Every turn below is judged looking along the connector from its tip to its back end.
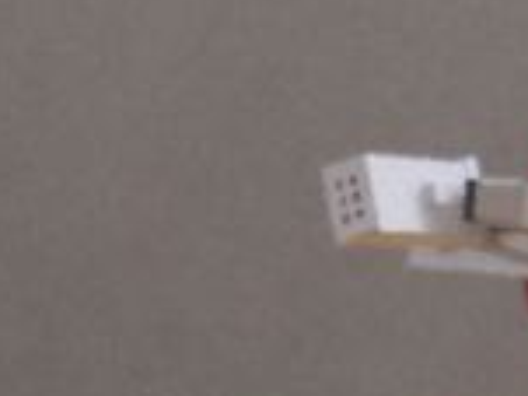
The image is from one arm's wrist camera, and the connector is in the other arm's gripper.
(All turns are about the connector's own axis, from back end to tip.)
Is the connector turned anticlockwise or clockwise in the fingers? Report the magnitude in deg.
anticlockwise, 17.9°
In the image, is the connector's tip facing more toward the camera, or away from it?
toward
